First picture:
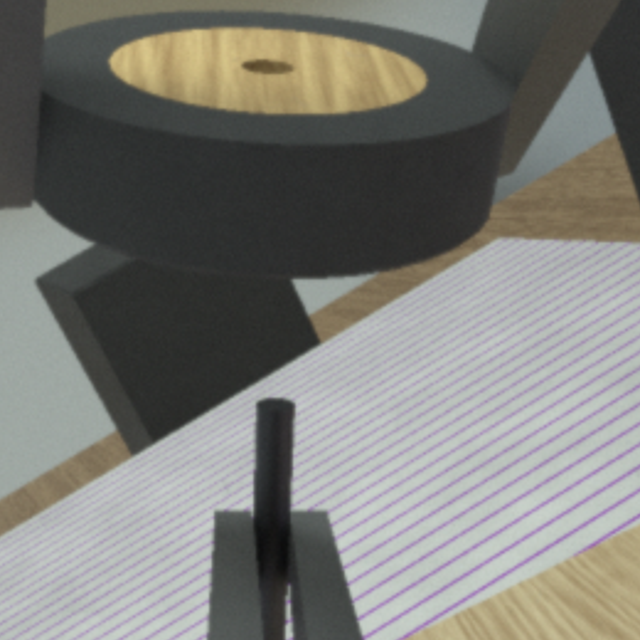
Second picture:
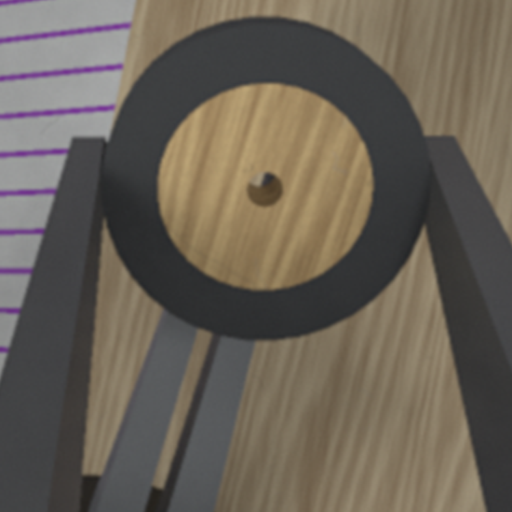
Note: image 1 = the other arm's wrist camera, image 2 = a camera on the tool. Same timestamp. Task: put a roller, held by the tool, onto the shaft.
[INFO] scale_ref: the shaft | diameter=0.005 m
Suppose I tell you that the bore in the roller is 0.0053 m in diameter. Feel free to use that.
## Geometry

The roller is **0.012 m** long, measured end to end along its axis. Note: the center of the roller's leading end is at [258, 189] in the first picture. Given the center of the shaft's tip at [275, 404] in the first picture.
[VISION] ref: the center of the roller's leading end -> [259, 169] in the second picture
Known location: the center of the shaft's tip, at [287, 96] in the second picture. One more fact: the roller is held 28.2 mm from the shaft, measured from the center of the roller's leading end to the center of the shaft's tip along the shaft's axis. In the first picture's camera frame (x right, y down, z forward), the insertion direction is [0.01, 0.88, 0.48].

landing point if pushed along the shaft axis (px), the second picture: [250, 156]
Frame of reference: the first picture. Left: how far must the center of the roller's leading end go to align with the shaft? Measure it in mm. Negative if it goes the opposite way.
-2.6
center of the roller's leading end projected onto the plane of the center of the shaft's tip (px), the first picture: [252, 441]
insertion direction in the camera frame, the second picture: [0.03, -0.13, 0.99]
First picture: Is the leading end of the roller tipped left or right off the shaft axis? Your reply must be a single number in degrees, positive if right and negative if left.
-3
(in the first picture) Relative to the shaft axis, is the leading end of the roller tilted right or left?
left
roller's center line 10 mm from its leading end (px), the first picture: [266, 89]
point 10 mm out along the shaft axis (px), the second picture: [292, 97]
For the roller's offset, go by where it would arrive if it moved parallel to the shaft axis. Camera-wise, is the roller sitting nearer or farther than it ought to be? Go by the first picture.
nearer
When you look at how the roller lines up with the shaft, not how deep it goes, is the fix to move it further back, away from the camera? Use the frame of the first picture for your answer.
Yes
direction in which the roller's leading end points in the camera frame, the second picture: [0.03, -0.28, 0.96]
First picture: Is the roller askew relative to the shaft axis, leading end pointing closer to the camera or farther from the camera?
farther
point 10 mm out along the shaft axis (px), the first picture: [278, 325]
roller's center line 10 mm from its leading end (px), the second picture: [264, 186]
